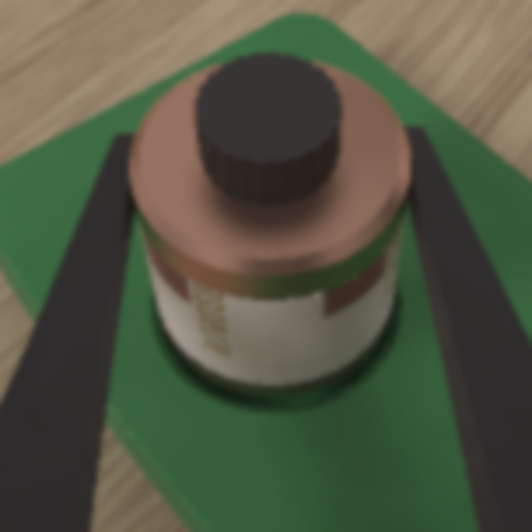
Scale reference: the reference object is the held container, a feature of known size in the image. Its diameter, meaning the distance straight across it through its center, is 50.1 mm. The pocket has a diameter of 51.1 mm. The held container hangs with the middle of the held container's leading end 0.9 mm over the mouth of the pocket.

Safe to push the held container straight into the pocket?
Yes. It's lined up and straight, so guide it straight in.
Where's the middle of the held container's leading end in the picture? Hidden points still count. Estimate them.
[275, 297]
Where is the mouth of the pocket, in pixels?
[275, 301]
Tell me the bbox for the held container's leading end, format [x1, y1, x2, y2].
[170, 213, 380, 391]
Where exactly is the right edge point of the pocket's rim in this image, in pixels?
[391, 295]
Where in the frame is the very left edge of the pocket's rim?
[159, 302]
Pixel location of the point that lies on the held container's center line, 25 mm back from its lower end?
[272, 235]
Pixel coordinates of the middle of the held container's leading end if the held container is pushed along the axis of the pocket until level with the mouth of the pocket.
[275, 299]
